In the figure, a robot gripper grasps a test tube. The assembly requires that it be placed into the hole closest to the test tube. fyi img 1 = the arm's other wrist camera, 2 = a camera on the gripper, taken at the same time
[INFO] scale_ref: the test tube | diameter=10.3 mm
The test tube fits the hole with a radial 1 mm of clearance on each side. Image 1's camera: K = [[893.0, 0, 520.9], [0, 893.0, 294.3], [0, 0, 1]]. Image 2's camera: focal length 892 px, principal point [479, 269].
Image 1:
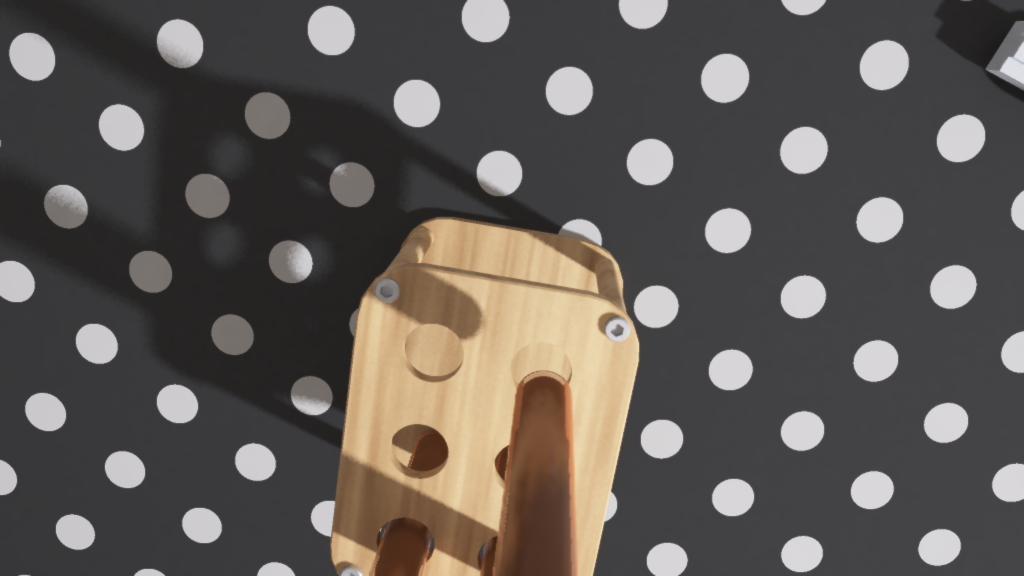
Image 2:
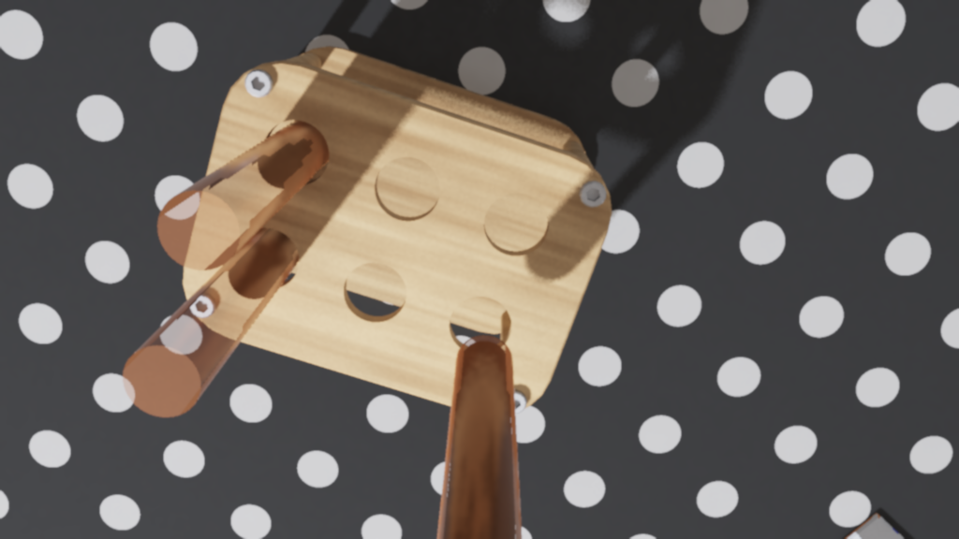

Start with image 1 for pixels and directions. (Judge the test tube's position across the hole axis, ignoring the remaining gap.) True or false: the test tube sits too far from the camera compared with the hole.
False
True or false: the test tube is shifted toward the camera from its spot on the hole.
True
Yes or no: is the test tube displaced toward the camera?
Yes
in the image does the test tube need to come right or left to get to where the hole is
left
